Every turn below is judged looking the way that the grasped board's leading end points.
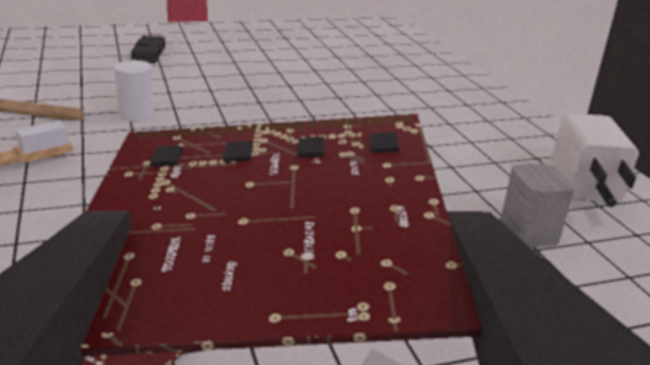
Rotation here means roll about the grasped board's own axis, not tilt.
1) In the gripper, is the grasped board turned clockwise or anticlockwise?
anticlockwise
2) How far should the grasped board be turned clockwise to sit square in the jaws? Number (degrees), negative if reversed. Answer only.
4.2
